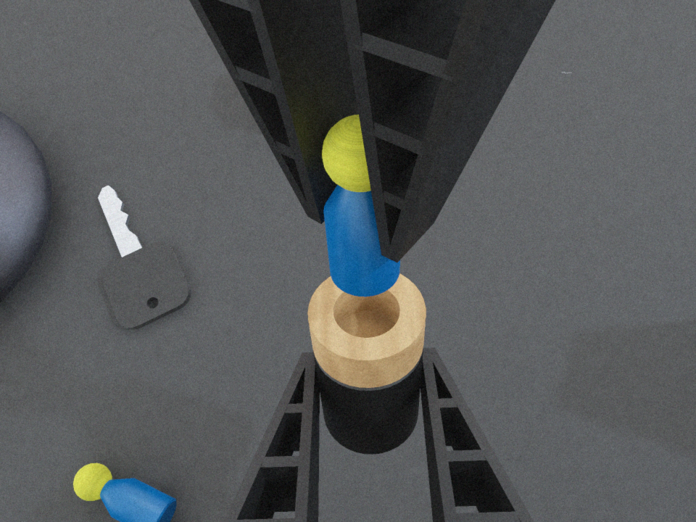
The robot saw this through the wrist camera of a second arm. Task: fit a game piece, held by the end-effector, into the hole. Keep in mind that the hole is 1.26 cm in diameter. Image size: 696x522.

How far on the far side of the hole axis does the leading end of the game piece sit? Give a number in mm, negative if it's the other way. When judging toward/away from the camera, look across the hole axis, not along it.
0.0
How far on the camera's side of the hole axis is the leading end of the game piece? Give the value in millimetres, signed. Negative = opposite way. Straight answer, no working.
0.0
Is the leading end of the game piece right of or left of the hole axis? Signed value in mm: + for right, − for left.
0.0
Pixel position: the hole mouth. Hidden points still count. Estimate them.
(366, 310)
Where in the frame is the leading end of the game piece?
(364, 271)
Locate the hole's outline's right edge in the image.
(399, 308)
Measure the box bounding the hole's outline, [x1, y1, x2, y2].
[333, 284, 399, 337]
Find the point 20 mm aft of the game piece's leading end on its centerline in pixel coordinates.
(361, 184)
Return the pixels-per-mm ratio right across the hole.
5.3
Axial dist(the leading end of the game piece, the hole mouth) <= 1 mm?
no
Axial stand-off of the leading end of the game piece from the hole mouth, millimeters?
11.2 mm
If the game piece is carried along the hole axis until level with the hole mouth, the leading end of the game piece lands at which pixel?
(366, 310)
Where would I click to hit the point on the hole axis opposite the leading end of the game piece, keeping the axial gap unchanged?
(364, 271)
